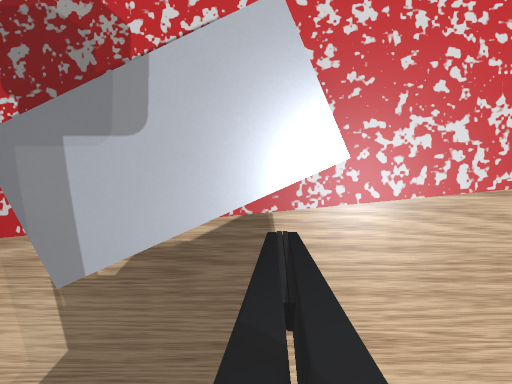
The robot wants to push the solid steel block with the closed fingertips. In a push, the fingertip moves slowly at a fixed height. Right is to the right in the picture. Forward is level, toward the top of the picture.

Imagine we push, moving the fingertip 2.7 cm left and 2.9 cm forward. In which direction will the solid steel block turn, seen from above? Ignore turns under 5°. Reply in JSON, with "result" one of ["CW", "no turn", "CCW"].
{"result": "no turn"}

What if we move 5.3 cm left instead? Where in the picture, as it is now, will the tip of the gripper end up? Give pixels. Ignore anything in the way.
(140, 245)

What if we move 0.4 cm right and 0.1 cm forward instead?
(290, 242)
